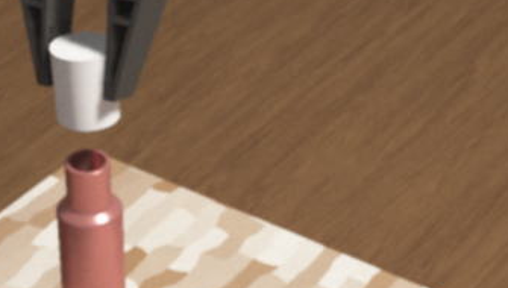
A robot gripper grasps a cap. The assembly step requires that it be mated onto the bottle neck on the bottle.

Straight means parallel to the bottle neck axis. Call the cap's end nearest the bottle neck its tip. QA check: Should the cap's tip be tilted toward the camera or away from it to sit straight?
The tip should be tilted 5° away from the camera.
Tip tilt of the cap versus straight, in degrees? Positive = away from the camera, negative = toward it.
-5°
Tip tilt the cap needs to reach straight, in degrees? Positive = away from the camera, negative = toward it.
+5°
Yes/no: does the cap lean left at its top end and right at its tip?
yes
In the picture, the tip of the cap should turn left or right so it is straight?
left
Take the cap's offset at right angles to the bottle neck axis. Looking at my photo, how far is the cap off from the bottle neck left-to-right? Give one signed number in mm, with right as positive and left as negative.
+1 mm
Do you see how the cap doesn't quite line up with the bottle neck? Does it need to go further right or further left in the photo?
It needs to go further left.
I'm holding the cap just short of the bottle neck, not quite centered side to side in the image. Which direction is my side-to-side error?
Rightward.
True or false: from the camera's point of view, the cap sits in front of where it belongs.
False
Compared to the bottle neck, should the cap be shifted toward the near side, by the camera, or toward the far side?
Toward the near side, 5 mm.
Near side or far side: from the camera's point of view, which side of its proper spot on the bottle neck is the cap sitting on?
Far side
